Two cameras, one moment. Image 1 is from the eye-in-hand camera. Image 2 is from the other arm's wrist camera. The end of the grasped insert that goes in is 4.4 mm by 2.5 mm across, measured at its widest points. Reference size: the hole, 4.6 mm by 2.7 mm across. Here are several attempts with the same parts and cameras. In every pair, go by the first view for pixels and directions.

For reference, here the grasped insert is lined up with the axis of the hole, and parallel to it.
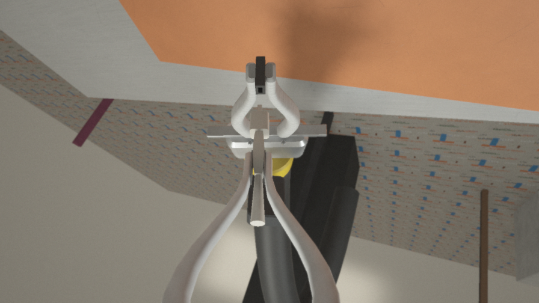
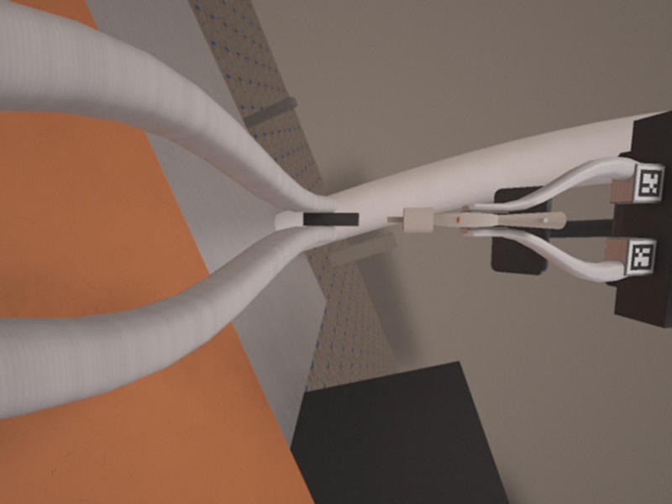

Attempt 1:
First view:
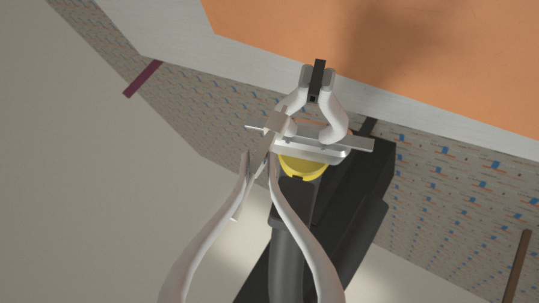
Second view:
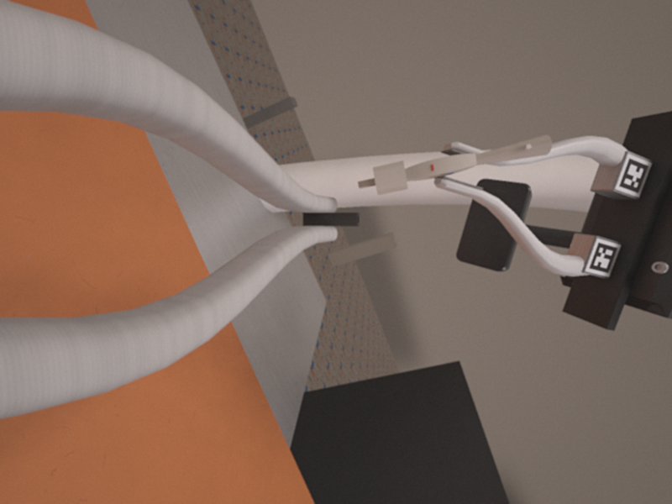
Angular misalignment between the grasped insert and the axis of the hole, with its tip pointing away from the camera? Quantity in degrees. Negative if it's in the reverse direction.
-3
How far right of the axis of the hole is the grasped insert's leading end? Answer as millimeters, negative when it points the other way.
-12.8
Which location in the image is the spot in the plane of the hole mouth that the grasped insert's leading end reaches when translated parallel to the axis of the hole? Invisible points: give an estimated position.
x=286, y=105

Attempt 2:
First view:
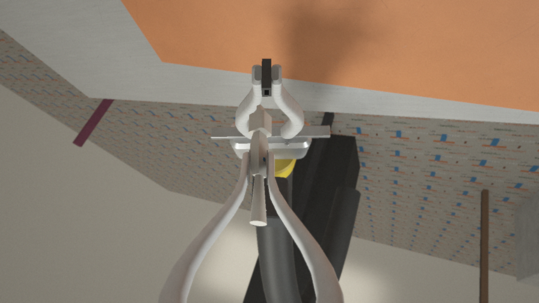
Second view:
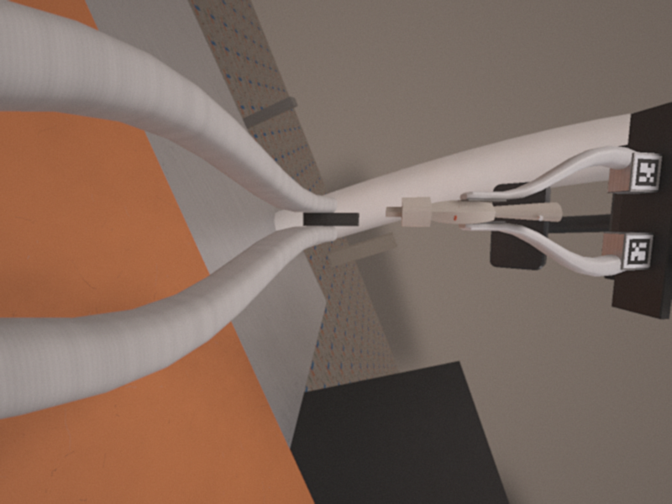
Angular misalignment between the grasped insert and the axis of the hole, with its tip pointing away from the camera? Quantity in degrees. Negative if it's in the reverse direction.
0
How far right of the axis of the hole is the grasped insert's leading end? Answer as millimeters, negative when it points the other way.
-3.4
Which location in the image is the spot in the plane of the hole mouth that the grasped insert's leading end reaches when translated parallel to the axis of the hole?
x=260, y=91
